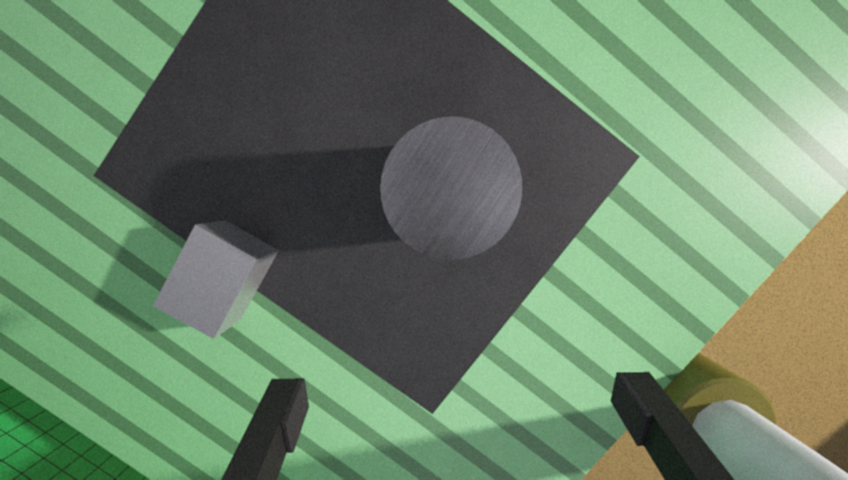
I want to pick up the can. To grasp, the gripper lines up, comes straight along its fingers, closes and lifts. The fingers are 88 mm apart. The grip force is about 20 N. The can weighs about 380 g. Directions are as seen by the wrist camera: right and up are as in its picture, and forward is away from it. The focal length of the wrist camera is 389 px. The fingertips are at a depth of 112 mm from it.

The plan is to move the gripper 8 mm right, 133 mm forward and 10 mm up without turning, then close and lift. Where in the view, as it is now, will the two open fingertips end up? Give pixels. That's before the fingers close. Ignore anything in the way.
(384, 293) and (523, 291)

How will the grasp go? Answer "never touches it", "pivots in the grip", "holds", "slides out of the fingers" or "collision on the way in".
never touches it
